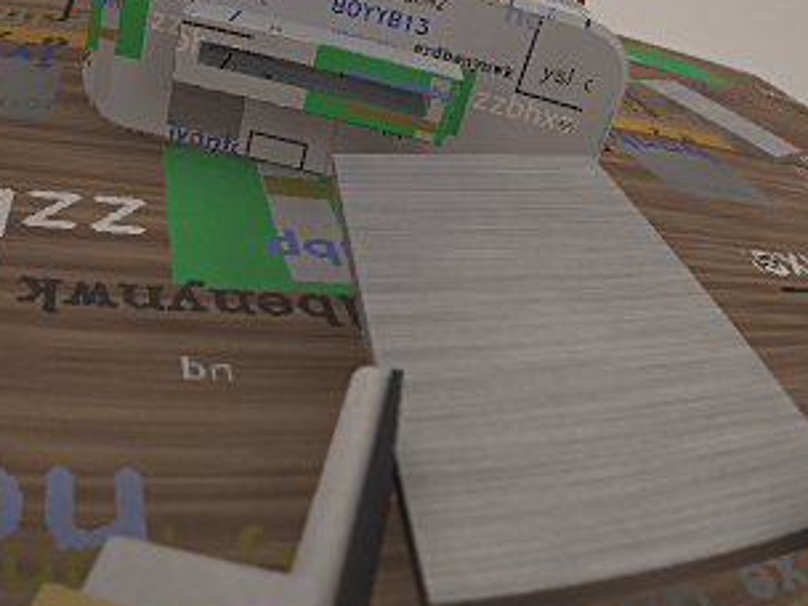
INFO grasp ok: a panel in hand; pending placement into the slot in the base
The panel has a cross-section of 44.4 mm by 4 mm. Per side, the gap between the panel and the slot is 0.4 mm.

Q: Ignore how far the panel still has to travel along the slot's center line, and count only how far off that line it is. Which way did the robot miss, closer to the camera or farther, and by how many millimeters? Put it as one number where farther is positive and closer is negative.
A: +7.1 mm
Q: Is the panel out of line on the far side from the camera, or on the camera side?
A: On the far side from the camera, 7.1 mm.
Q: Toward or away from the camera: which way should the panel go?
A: Toward the camera
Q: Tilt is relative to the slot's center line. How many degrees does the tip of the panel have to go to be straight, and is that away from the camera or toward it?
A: 2°, away from the camera
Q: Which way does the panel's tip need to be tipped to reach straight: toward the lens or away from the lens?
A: Away from the lens, by 2°.
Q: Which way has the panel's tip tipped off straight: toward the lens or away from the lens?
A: Toward the lens, by 2°.
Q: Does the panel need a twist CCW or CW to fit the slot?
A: It needs an 11° twist CW.
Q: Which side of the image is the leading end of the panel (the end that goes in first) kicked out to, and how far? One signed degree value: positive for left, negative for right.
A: 9°
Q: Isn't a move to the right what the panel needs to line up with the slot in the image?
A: No
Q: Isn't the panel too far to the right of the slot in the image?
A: Yes
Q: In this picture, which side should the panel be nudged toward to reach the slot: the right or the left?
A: It should be nudged toward the left.
